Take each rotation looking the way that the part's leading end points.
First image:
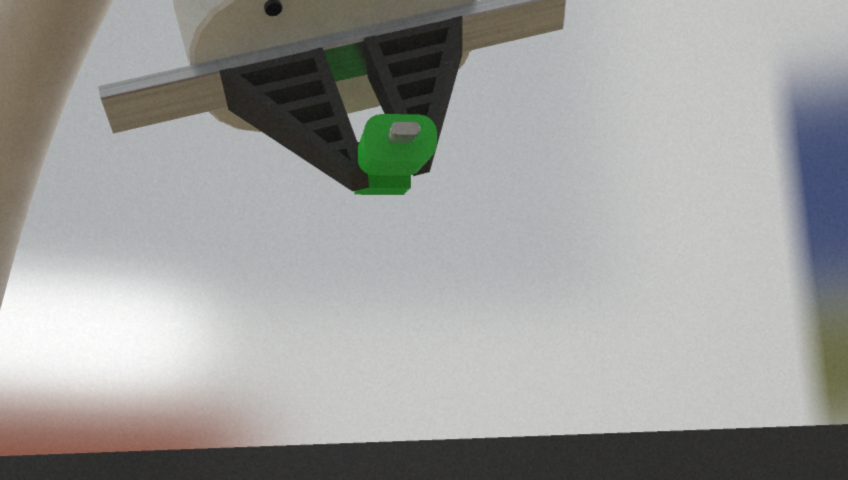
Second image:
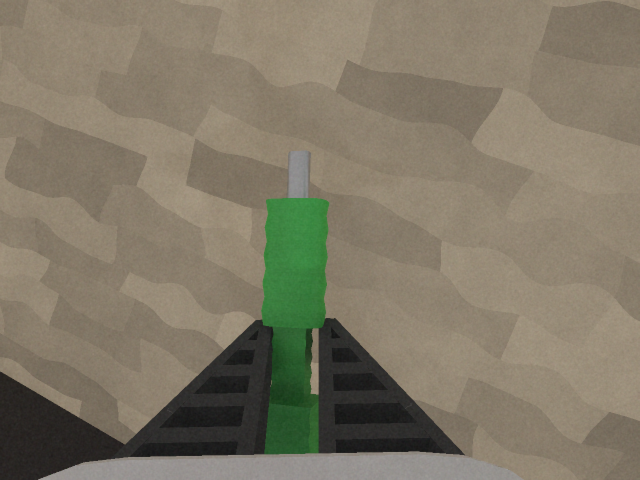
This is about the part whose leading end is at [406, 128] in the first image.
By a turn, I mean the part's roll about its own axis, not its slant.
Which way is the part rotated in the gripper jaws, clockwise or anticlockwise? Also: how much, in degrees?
Anticlockwise, 15 degrees

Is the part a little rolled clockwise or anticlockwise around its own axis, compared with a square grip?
Anticlockwise
